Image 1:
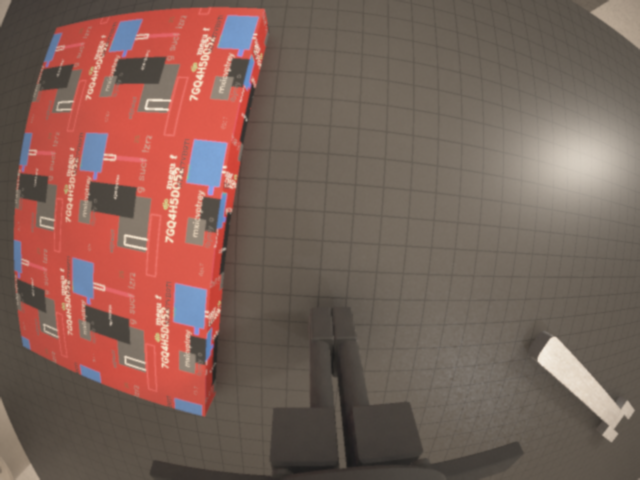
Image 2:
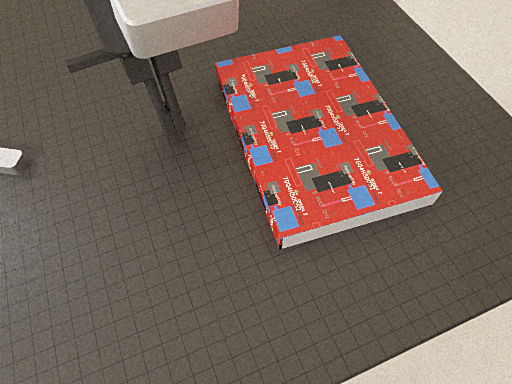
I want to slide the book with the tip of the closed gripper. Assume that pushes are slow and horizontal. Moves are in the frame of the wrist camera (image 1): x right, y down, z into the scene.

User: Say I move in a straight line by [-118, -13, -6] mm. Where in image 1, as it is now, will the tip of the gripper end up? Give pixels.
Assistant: [104, 292]

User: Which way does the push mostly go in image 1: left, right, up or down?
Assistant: left

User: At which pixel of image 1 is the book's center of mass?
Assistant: [105, 200]

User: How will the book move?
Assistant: It slides, and turns clockwise by about 30° (seen from above).

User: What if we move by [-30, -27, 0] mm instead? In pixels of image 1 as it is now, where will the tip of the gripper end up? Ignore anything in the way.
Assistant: [265, 269]

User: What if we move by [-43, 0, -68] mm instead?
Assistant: [178, 389]
